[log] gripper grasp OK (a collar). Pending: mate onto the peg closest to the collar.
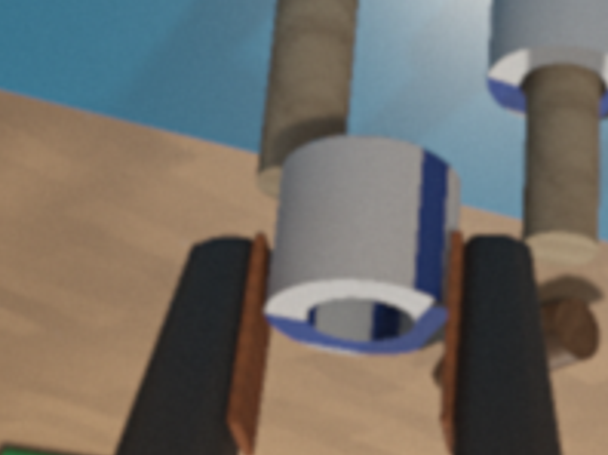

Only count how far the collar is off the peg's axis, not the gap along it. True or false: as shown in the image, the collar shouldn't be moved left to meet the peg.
False
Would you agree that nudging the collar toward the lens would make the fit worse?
Yes
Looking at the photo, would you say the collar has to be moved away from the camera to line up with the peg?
Yes
